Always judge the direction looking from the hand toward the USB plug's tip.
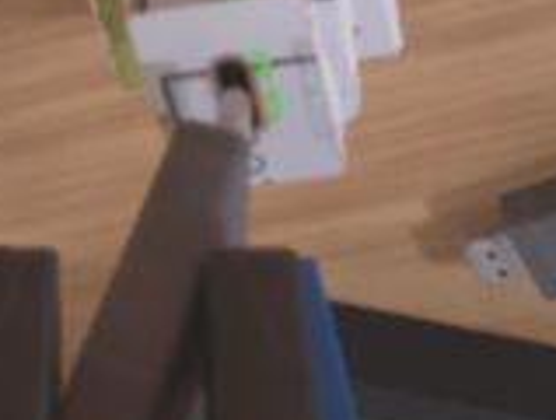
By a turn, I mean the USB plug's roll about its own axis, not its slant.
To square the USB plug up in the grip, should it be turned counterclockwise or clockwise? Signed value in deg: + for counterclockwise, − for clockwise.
-1.0
